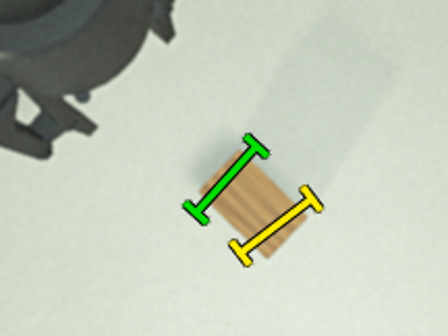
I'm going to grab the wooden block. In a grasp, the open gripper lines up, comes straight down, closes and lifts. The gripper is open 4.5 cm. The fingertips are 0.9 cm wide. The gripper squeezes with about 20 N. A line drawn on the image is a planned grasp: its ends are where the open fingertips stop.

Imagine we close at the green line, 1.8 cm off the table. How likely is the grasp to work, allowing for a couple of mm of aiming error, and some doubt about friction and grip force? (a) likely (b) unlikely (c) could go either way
a
